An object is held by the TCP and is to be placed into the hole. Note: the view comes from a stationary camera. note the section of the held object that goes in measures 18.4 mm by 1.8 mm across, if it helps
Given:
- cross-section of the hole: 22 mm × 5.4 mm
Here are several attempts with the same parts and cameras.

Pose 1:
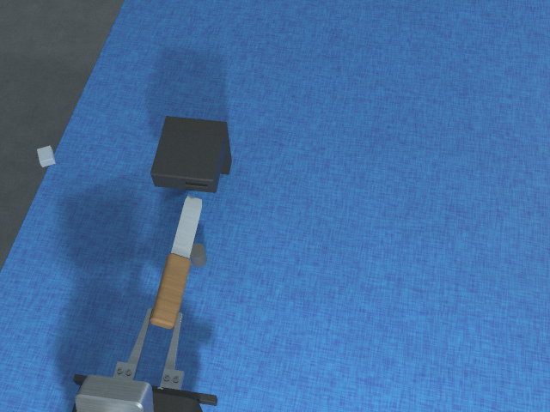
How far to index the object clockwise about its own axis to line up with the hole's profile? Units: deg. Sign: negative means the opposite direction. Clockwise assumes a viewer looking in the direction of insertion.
-24.0
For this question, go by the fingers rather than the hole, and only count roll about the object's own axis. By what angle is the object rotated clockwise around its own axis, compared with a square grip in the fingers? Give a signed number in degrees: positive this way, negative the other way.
24.0
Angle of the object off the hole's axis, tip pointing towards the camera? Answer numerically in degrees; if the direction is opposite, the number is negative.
-1.1
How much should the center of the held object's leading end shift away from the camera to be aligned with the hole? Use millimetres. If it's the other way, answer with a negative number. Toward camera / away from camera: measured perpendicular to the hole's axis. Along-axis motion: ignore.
-5.6
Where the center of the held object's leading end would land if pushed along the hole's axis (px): (197, 187)

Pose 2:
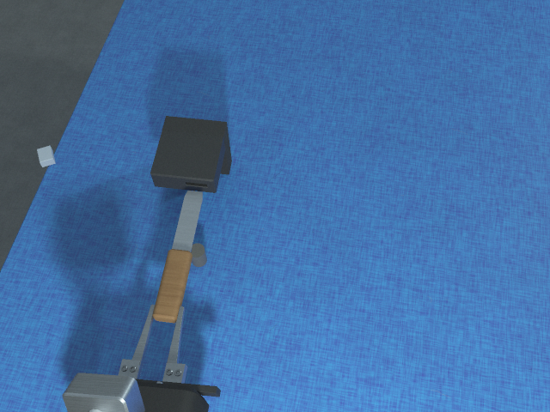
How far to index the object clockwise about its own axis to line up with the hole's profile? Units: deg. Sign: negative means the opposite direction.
0.0
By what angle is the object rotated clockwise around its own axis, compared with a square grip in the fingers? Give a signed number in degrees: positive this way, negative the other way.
9.9
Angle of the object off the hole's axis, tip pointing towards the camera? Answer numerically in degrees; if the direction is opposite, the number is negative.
0.0
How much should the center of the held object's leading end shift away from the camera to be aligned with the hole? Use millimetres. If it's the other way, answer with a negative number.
-1.6
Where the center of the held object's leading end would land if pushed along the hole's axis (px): (196, 185)

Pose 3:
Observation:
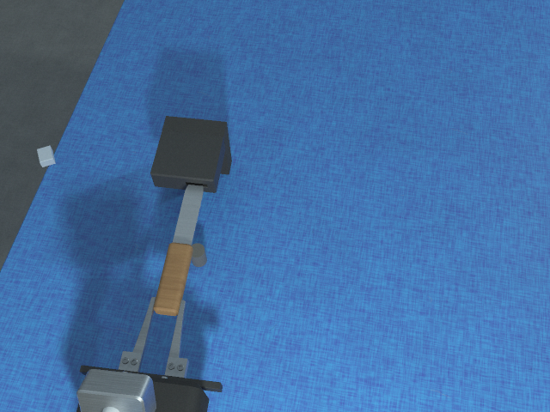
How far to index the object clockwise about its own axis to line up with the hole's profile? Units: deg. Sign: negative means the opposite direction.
0.0
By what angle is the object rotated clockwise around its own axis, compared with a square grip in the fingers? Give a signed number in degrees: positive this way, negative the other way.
2.6
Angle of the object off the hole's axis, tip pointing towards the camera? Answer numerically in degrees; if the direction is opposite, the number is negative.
-0.2
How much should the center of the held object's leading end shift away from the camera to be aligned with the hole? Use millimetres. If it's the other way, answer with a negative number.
0.6
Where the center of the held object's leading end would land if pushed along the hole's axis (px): (196, 184)

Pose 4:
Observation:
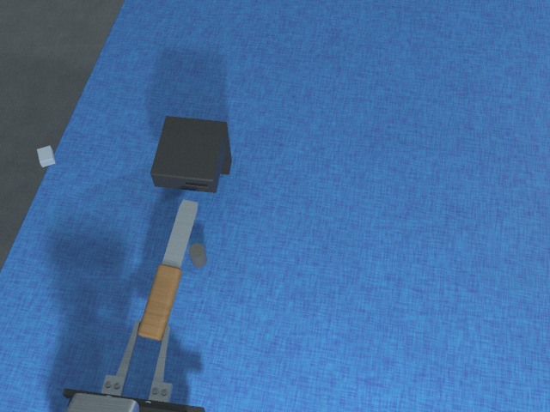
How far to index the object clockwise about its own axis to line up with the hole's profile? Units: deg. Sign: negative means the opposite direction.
1.9
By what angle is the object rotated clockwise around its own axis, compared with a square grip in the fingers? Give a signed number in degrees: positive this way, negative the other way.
-2.4
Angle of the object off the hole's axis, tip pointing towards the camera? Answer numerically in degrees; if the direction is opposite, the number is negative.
11.0
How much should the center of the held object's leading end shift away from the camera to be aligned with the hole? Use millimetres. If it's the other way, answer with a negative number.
5.2
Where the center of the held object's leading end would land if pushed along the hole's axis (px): (195, 181)

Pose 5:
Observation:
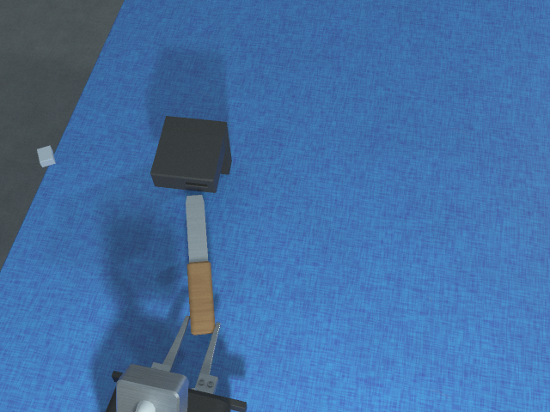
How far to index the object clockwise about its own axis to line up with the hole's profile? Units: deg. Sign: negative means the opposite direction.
-5.0
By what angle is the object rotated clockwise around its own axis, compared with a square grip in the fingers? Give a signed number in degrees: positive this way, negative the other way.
9.6
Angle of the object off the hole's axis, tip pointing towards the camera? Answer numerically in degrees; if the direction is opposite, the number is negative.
11.9
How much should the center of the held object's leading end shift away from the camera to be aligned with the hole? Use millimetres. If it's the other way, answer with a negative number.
-2.1
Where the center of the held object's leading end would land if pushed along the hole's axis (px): (196, 186)

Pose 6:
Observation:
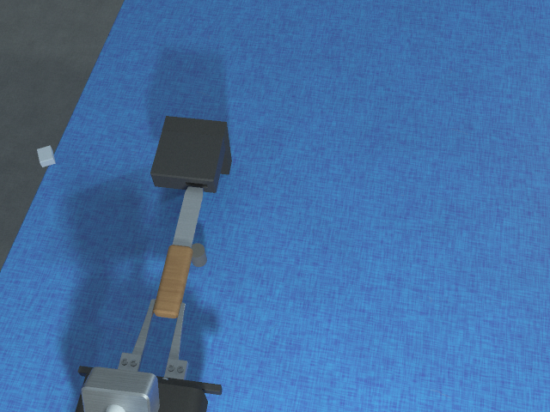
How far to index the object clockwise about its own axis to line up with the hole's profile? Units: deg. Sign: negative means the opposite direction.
0.0
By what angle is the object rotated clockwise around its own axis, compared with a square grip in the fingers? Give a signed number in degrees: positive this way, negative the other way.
0.0
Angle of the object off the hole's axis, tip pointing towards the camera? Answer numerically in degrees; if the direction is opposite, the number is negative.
0.0
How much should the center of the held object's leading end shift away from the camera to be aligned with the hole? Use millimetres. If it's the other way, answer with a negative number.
0.0
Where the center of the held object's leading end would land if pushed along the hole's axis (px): (196, 184)

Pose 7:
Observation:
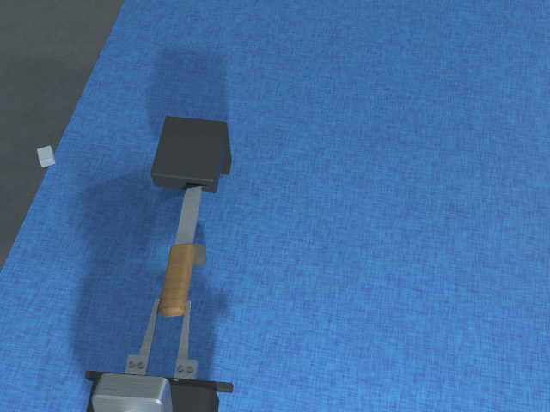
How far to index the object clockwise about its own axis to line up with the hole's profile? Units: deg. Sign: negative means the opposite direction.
20.0
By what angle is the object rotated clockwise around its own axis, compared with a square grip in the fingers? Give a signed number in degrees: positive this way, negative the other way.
-19.9
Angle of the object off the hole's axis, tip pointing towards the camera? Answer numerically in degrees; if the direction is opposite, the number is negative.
-4.7
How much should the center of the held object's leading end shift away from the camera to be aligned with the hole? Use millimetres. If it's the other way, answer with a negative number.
5.2
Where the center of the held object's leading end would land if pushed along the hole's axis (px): (195, 182)
